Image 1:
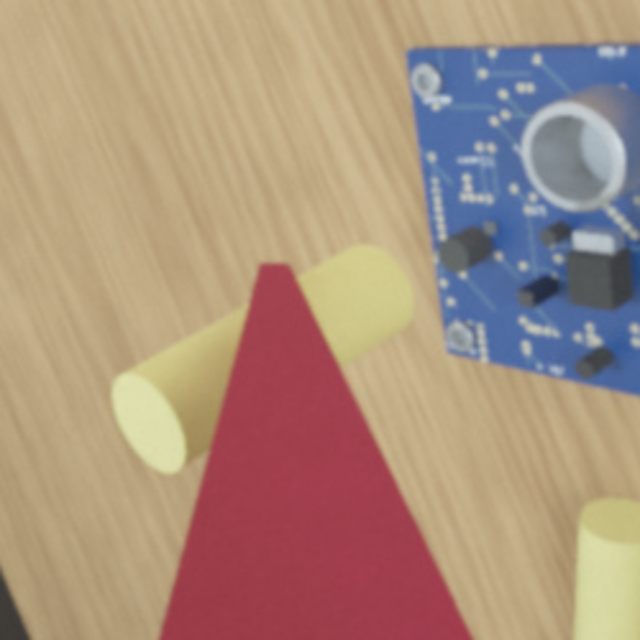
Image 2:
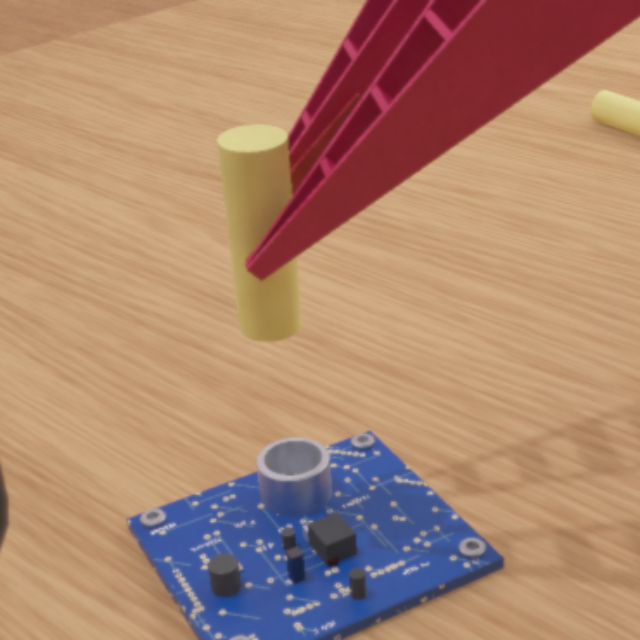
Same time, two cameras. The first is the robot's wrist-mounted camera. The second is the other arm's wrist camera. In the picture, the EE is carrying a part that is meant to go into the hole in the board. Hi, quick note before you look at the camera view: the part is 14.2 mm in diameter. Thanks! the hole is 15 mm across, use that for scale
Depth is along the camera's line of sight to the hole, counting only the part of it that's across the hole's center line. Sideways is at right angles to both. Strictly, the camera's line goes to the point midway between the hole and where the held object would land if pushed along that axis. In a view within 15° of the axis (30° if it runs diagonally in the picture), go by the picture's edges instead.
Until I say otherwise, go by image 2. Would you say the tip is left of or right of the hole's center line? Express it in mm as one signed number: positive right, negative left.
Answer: -2

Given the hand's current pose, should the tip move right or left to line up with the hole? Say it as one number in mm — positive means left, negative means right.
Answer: -2

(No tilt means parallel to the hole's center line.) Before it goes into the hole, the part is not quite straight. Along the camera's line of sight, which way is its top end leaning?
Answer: Toward the camera

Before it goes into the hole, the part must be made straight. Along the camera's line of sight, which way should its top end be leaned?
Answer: Away from the camera

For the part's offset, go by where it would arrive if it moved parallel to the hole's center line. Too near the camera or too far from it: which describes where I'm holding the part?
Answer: Too near the camera.

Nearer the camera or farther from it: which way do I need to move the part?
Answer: Farther from it.
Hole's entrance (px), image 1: [570, 158]
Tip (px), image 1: [375, 288]
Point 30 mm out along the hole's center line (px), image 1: [455, 219]
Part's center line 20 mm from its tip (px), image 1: [281, 344]
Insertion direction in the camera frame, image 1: [0.77, -0.34, 0.54]
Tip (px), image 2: [270, 325]
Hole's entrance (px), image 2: [292, 457]
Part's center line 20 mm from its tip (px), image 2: [263, 246]
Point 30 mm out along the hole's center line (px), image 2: [283, 356]
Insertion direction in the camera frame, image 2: [0.04, 0.83, 0.56]
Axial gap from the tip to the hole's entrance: 43 mm
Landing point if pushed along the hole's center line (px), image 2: [286, 477]
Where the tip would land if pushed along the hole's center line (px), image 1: [545, 195]
